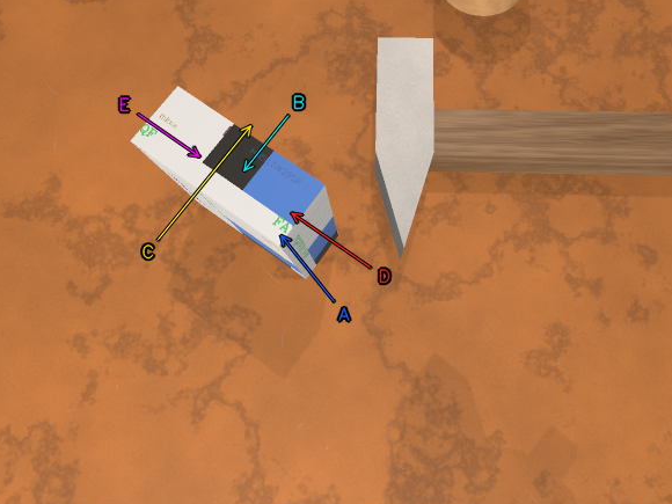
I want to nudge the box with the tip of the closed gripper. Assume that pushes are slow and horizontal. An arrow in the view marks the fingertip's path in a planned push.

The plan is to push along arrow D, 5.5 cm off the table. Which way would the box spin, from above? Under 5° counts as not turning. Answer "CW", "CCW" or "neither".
neither
